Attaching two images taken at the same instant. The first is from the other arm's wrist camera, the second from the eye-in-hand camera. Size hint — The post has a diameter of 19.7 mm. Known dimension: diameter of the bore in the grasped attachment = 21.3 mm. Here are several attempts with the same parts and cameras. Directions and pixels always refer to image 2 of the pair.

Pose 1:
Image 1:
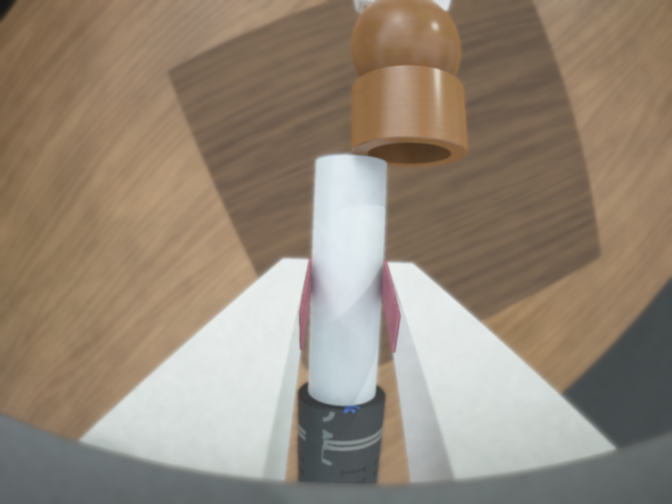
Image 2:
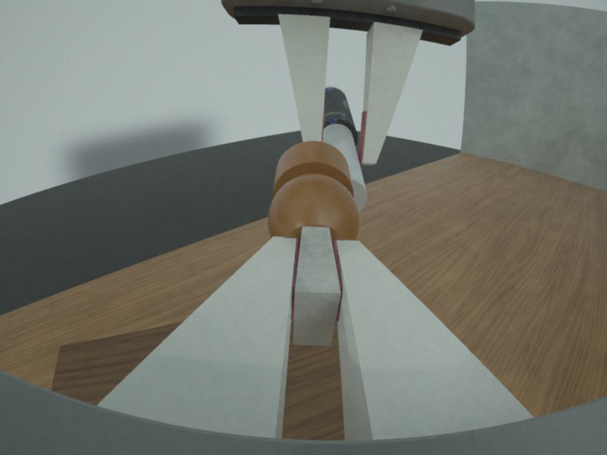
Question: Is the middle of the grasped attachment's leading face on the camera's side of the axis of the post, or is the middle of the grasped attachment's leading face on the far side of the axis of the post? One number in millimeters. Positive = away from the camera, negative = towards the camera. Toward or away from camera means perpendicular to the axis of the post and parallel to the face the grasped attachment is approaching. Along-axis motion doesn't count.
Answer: -13.3
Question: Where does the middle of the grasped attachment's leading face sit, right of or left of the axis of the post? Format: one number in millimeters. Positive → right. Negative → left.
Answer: -12.3
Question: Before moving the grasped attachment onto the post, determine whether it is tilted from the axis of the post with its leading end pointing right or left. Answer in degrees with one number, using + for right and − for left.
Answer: -1
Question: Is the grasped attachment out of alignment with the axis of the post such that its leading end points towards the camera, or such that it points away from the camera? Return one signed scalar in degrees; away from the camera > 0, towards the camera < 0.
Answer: -2
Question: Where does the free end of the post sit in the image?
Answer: [344, 198]
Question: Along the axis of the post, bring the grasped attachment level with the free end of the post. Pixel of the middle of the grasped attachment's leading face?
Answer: [312, 172]

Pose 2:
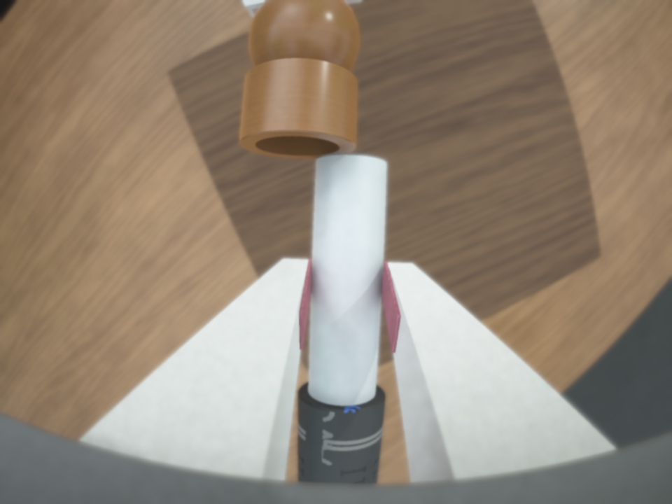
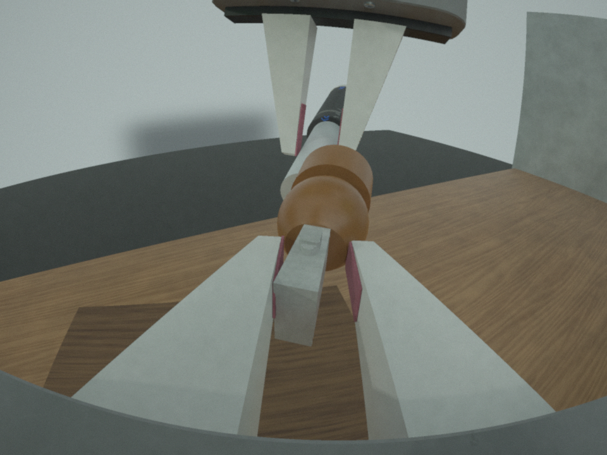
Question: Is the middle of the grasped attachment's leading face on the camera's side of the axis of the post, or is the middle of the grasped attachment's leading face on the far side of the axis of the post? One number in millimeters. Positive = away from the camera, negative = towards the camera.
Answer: -14.1
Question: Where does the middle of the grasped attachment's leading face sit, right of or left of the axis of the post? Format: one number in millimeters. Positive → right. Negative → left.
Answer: +11.0
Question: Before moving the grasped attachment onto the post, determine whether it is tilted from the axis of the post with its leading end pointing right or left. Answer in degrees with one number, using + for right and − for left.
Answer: 0
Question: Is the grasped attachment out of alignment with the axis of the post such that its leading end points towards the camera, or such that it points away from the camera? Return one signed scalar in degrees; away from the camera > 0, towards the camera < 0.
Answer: 0
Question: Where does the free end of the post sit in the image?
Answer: [302, 193]
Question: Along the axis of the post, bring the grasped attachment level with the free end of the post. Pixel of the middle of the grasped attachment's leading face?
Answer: [337, 176]

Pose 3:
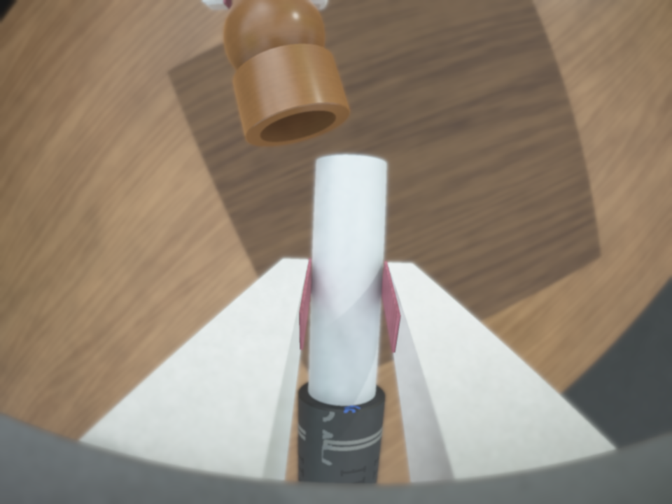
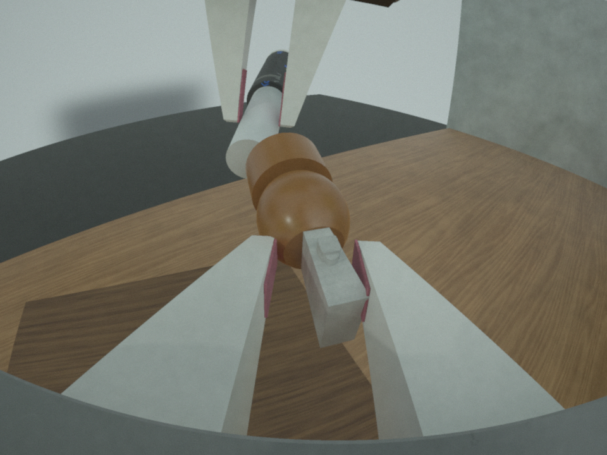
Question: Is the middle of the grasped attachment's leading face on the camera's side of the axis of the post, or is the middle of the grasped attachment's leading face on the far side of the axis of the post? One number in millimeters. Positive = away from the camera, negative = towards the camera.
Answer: -6.9
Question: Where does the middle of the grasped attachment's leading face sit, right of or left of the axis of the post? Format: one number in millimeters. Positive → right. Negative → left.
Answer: +13.9
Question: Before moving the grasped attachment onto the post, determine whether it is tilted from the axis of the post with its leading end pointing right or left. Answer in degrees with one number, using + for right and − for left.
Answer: -17
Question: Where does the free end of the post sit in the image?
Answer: [248, 159]
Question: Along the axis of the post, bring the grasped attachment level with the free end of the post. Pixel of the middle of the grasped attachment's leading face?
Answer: [284, 154]

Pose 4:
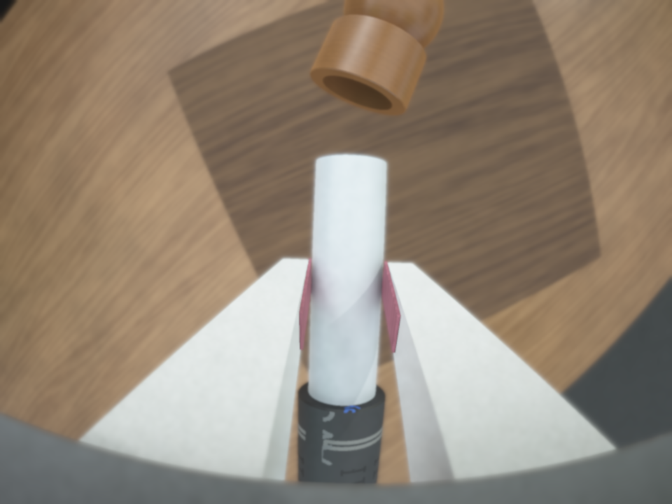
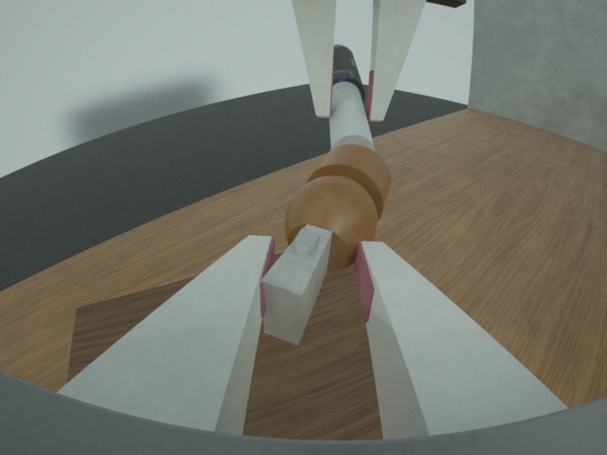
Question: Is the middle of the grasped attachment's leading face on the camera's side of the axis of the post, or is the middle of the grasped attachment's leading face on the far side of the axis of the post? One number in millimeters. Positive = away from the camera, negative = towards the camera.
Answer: -1.9
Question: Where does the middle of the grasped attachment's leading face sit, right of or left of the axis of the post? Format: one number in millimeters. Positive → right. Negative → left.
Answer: -0.5
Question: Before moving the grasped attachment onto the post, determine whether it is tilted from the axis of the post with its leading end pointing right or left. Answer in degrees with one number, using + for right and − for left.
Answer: +18
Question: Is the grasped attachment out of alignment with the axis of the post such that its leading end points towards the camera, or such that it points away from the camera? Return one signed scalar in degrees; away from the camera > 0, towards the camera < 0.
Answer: +9
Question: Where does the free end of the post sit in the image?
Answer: [353, 153]
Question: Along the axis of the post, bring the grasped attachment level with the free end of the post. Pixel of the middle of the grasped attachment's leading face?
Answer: [351, 150]

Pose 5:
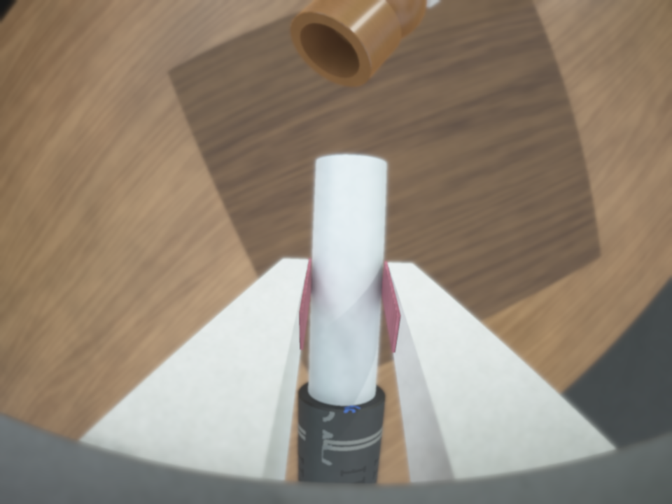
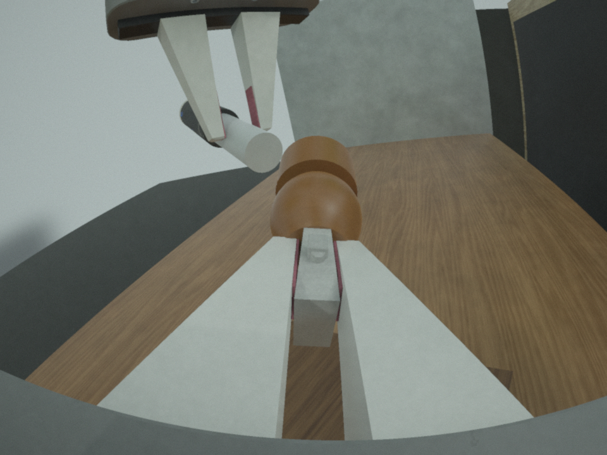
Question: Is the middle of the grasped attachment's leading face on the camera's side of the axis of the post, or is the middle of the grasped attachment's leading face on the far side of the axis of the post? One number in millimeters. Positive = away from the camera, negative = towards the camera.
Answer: +5.5
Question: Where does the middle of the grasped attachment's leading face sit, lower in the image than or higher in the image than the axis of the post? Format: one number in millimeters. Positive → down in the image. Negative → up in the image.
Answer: -5.5
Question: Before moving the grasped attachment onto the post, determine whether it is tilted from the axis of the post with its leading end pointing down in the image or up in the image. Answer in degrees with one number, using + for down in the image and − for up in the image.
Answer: -29
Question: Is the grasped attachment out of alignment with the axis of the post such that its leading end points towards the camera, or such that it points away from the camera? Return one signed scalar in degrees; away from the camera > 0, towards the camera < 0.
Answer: +20
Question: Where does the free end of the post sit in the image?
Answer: [264, 152]
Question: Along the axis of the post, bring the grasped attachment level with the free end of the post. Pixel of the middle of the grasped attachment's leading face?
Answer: [278, 147]

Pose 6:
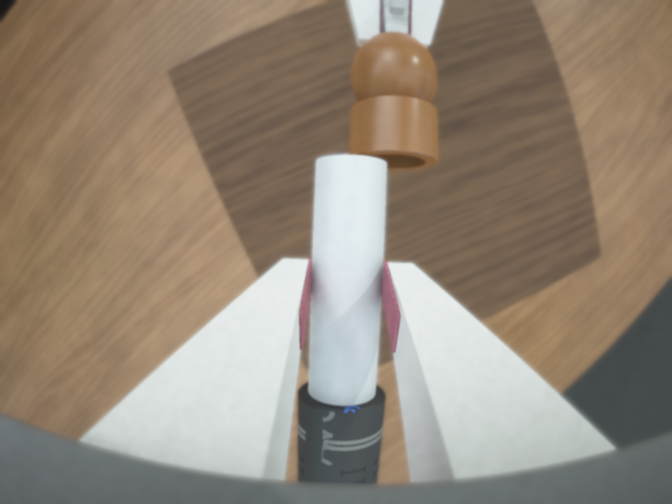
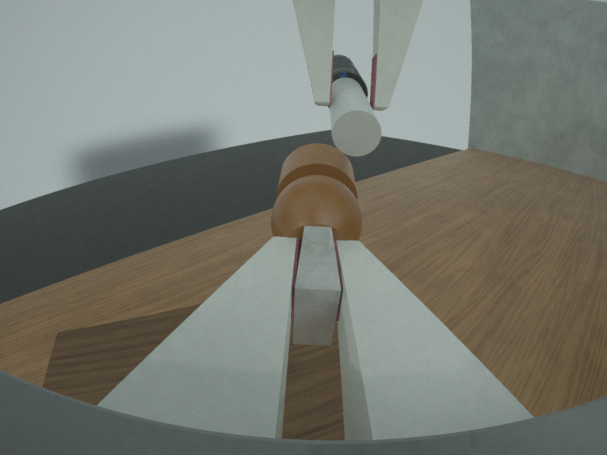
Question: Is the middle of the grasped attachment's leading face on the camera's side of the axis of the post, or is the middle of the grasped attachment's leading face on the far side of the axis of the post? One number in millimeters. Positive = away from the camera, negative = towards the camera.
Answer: +14.8
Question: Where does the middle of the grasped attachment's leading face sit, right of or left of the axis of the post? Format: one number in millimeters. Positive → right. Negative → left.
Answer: -17.5
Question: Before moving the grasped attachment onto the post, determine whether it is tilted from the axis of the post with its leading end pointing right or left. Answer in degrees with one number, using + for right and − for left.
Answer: 0
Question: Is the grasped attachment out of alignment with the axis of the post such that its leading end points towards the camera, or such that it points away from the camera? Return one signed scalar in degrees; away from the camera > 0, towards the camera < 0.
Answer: -1
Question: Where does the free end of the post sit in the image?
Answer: [356, 133]
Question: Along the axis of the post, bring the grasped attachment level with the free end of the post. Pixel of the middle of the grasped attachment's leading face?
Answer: [317, 171]
